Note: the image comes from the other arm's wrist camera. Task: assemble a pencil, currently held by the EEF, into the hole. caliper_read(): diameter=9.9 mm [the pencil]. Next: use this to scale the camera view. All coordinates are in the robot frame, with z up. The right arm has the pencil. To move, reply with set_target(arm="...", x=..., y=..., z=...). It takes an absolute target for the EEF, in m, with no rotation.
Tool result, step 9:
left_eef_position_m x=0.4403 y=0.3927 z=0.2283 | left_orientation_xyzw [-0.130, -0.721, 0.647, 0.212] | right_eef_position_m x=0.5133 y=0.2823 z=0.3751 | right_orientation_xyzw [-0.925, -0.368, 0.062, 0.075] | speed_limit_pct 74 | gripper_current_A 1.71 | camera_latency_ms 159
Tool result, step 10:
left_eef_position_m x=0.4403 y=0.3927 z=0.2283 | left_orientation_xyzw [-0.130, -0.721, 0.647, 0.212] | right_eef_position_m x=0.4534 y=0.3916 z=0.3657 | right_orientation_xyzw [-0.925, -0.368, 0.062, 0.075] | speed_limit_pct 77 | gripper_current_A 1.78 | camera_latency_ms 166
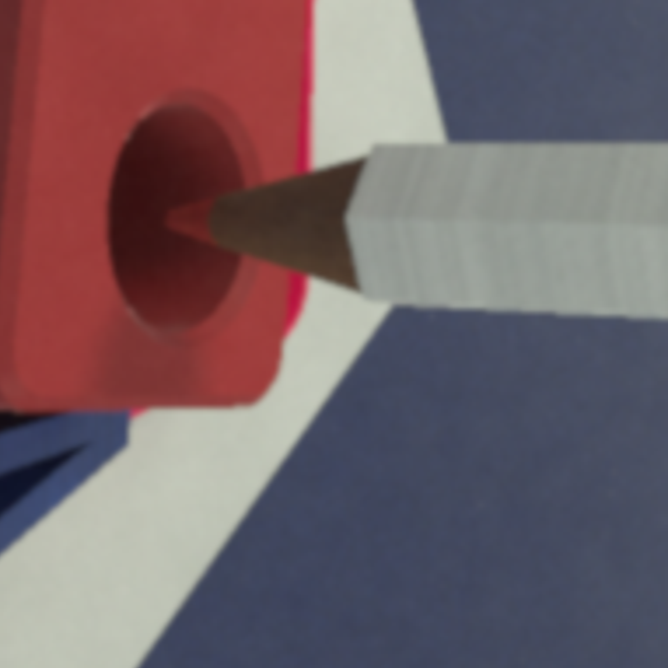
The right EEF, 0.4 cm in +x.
set_target(arm="right", x=0.4574, y=0.3916, z=0.3657)
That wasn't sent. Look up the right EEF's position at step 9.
x=0.5133 y=0.2823 z=0.3751
